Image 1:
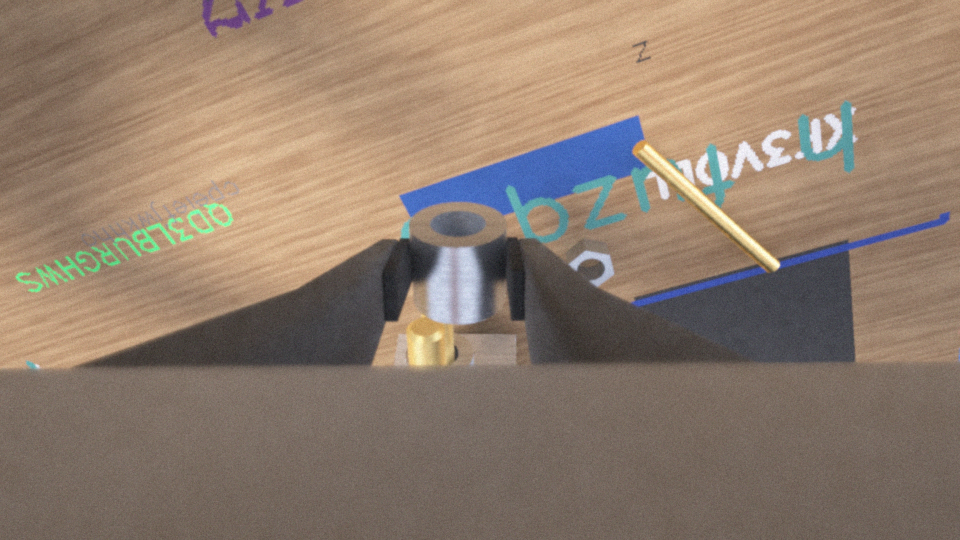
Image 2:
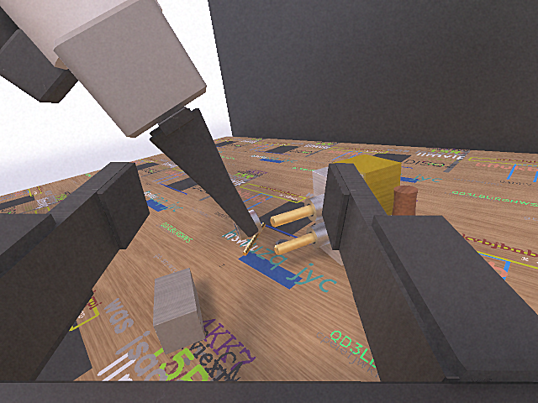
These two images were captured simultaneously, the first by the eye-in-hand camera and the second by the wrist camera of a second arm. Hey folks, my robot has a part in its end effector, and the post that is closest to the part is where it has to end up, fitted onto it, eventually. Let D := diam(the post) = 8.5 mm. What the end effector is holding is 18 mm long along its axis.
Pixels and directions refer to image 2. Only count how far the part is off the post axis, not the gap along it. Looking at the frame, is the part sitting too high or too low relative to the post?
Too high
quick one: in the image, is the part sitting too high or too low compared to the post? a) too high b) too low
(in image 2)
a
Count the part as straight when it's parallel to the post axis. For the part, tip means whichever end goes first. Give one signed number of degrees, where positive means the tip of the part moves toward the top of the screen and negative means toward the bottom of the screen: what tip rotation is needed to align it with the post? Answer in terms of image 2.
-5
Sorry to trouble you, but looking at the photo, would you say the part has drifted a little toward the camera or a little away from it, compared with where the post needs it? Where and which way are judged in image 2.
away
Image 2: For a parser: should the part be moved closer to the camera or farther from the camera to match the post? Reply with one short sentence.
It should be moved closer to the camera.
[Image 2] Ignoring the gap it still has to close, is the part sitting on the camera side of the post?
No
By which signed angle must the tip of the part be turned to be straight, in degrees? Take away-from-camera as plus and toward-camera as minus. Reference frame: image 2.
+3°
